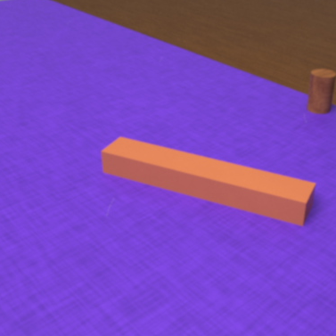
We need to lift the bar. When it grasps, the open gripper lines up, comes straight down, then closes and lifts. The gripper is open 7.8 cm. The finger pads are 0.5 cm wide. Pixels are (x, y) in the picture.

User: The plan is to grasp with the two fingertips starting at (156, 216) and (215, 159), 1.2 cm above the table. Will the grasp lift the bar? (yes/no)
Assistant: yes
